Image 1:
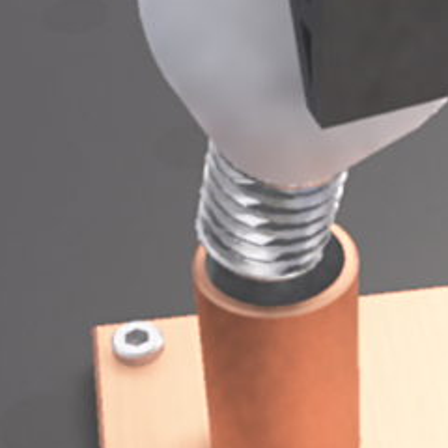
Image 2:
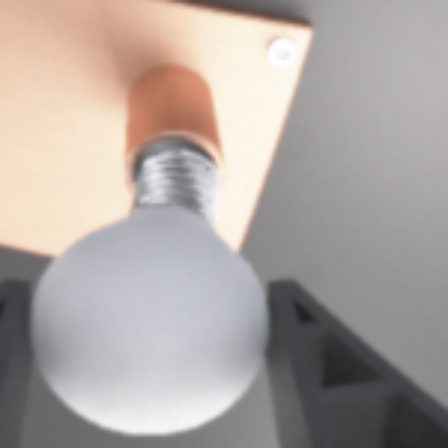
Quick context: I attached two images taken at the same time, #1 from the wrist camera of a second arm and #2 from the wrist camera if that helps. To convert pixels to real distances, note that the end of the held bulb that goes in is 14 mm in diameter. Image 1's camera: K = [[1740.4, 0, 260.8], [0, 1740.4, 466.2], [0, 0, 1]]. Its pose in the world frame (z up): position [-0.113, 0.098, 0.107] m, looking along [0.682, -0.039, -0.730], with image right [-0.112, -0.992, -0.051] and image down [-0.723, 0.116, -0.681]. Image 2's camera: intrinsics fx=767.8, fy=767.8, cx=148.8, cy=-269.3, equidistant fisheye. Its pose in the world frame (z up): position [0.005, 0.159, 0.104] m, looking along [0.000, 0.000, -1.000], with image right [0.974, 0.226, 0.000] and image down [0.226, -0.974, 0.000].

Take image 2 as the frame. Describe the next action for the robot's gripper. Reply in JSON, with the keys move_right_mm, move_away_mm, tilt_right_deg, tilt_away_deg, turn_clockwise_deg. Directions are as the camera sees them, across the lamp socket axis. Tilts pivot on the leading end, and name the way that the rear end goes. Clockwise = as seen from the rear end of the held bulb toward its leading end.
{"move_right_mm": -1.0, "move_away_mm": 0.9, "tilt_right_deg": 10, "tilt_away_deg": -8, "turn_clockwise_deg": 0}
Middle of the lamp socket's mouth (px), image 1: (274, 259)
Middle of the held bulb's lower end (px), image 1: (261, 235)
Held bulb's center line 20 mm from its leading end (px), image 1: (292, 87)
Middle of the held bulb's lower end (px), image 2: (181, 178)
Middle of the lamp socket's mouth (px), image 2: (174, 174)
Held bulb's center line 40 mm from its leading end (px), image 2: (139, 369)
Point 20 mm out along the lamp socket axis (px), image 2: (178, 244)
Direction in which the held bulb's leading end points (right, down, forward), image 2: [0.16, -0.15, 0.98]
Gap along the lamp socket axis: 2.8 mm
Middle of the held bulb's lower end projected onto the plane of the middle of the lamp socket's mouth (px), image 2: (180, 169)
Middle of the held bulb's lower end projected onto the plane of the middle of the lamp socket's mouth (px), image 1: (262, 256)
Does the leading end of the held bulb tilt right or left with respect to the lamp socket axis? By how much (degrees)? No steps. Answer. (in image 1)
Left, 11 degrees
